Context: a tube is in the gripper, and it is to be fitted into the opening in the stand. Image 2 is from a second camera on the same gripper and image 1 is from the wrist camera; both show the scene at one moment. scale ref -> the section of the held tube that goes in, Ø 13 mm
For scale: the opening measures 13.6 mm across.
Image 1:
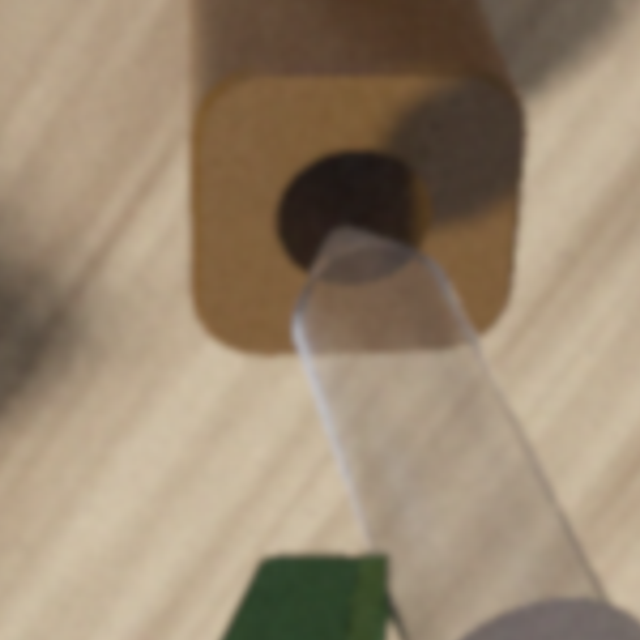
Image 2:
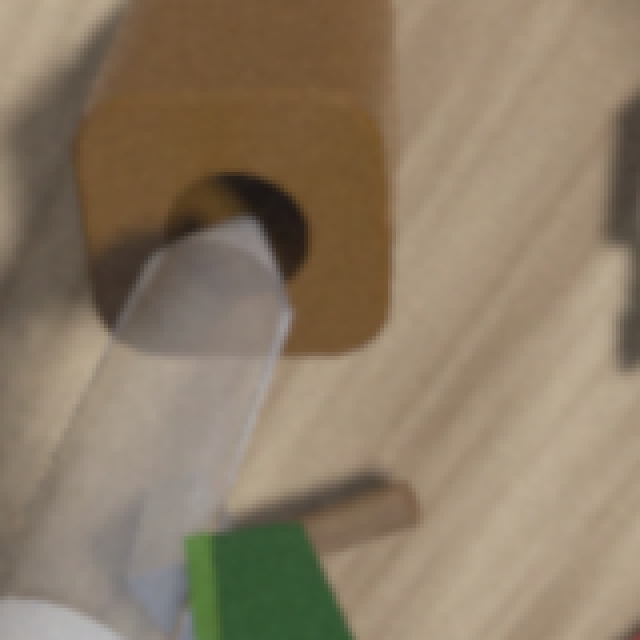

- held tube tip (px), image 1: (344, 244)
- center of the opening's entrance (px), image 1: (354, 218)
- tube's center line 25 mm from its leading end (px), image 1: (413, 408)
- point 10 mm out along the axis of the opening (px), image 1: (365, 277)
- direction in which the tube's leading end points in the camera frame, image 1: [-0.33, -0.44, 0.84]
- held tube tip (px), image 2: (243, 232)
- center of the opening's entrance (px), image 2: (237, 235)
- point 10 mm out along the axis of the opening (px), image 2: (224, 295)
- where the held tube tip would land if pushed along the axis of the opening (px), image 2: (246, 221)
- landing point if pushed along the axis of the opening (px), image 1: (342, 233)
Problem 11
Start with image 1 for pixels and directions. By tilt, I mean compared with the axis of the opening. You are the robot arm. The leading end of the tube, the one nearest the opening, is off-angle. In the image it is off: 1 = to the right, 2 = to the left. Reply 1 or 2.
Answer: 2
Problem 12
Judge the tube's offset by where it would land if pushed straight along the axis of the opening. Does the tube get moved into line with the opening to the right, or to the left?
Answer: right
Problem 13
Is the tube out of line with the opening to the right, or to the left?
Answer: left
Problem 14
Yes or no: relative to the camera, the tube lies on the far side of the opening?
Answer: Yes
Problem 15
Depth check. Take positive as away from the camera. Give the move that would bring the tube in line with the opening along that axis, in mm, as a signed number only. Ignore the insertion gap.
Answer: -1.3
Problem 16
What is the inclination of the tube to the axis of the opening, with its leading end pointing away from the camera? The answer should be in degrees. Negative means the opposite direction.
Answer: -0.8
